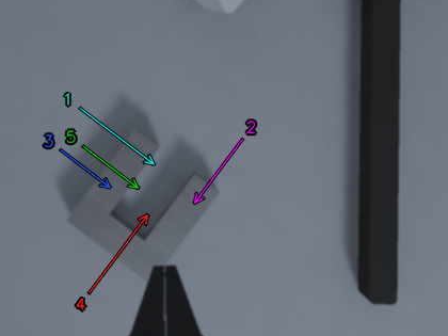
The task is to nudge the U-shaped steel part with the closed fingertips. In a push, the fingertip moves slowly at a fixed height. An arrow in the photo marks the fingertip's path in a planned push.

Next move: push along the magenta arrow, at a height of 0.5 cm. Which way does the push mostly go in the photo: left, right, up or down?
down

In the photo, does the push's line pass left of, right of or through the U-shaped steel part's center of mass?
Right of it

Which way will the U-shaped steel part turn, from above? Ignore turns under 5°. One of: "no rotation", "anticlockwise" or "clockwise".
clockwise
